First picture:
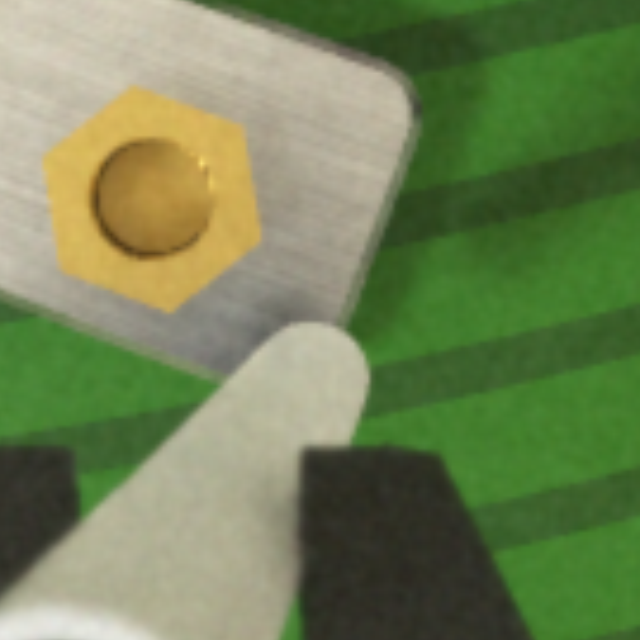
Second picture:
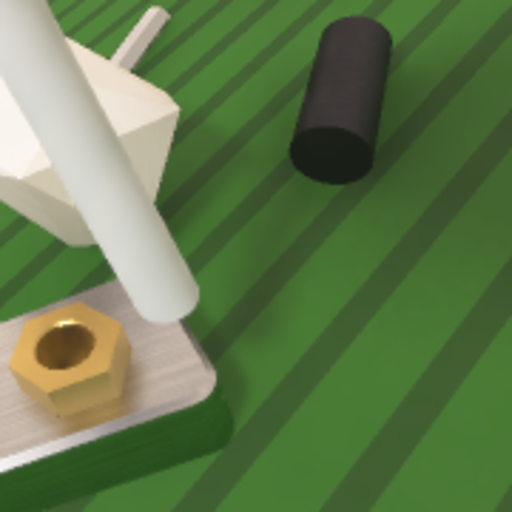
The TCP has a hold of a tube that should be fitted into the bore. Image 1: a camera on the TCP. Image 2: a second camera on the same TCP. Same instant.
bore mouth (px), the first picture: x=151, y=198
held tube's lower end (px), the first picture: x=310, y=378
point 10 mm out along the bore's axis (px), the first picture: x=147, y=201
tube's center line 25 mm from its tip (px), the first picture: x=287, y=414
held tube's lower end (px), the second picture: x=167, y=297
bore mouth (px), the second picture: x=63, y=344
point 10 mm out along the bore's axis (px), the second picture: x=44, y=302
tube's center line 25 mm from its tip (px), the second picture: x=102, y=182
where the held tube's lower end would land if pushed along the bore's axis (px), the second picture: x=185, y=344
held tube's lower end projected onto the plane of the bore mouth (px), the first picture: x=305, y=367
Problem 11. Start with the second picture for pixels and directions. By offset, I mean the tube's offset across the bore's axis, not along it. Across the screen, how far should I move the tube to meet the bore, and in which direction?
18.5 mm to the left
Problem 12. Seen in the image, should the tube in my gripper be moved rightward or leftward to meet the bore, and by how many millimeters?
Leftward, 18.5 mm
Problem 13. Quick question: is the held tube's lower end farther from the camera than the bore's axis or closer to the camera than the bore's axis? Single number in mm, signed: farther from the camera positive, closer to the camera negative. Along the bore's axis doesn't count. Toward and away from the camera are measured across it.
-9.3
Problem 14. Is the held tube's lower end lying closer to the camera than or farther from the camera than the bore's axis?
closer
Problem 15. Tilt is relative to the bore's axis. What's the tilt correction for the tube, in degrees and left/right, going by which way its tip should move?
6° left
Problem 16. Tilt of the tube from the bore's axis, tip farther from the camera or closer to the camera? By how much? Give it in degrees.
2 degrees farther
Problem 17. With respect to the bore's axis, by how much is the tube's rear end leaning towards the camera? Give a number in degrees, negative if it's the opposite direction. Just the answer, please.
2
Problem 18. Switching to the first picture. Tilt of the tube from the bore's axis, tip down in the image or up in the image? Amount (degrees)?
0 degrees
